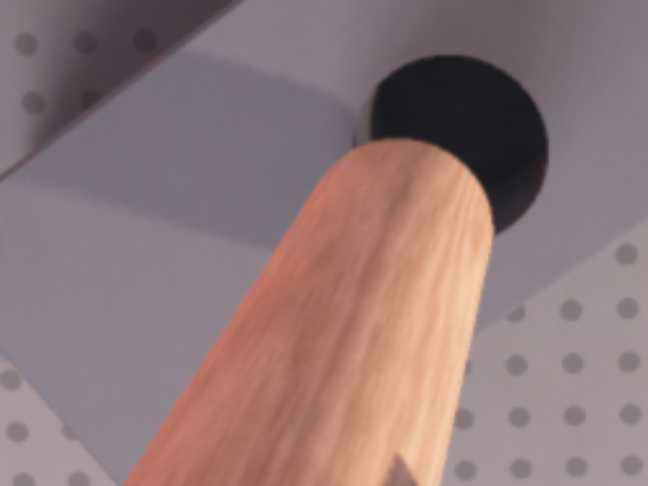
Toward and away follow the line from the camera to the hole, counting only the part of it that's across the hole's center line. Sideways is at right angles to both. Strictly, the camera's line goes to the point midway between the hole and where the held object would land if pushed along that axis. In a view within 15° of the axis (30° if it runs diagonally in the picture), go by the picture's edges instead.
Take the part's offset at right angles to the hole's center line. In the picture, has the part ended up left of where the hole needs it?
Yes
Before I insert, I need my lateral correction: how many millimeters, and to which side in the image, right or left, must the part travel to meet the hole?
2.5 mm, right
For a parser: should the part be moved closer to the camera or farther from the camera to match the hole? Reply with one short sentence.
It should be moved closer to the camera.
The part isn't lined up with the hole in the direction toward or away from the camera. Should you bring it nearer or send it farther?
Nearer
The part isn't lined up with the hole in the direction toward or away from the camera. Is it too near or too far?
Too far
